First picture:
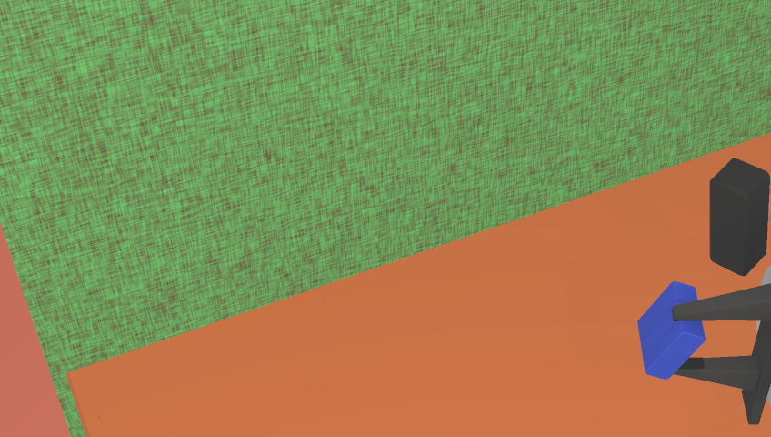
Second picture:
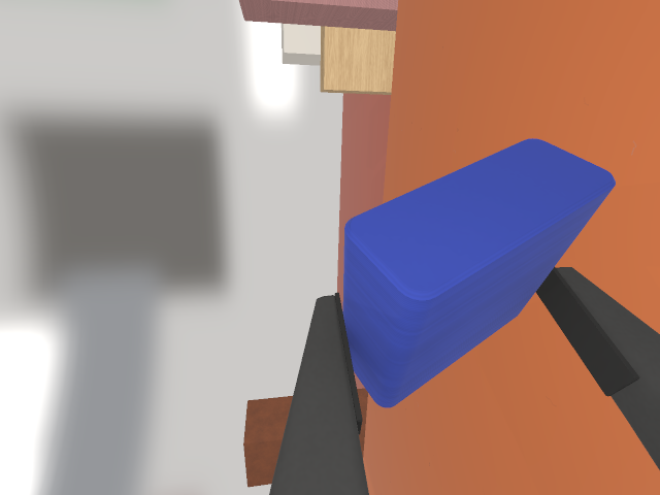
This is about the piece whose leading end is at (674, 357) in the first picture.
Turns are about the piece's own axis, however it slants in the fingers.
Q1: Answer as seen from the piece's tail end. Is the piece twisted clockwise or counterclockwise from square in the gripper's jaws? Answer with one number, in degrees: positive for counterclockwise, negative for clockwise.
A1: 24.6
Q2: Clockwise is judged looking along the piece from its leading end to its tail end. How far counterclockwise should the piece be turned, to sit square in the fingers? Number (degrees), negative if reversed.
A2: 24.6
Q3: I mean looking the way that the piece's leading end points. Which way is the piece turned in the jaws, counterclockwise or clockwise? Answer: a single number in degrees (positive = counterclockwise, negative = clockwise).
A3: 24.6
